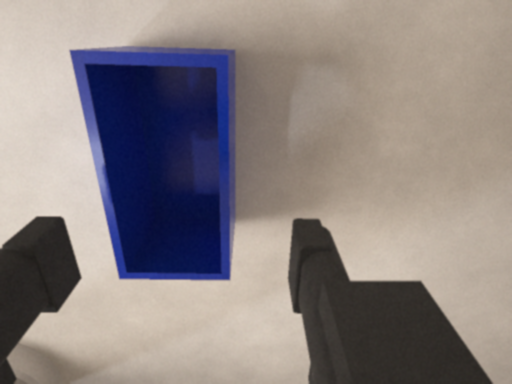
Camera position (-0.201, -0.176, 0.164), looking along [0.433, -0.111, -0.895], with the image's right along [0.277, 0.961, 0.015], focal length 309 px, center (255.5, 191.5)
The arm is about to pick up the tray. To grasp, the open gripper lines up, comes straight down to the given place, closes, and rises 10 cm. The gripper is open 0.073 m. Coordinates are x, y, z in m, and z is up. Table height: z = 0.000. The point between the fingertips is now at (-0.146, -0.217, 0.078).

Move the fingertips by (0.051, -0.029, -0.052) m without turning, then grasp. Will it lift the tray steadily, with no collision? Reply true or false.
false

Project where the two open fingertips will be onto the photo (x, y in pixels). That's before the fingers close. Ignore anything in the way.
(122, 275) and (250, 275)

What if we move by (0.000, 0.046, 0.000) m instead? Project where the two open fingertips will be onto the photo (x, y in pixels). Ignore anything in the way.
(202, 215) and (426, 217)

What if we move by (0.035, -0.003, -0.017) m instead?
(131, 289) and (297, 289)

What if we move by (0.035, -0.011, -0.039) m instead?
(130, 260) and (275, 261)

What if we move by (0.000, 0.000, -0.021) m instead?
(100, 217) and (283, 219)

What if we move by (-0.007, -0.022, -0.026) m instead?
(51, 209) and (228, 211)

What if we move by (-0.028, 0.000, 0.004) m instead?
(14, 180) and (268, 183)

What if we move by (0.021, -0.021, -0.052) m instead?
(110, 229) and (249, 230)
